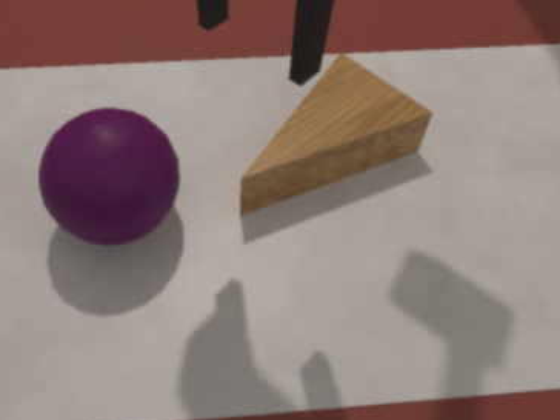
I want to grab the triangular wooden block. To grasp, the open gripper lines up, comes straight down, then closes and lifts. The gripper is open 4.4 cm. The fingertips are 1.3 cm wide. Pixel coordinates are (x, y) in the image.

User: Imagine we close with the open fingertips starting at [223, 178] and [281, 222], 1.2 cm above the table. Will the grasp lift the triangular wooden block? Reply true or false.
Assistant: true
